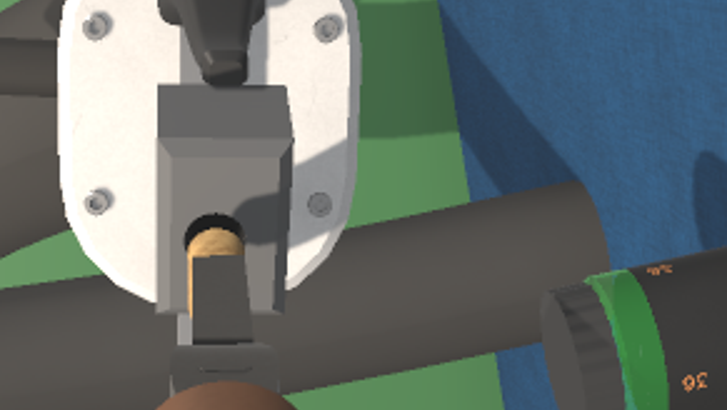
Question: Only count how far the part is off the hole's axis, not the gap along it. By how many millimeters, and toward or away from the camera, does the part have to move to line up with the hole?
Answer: 1.7 mm away from the camera.
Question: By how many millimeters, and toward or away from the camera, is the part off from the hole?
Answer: 1.7 mm toward the camera.
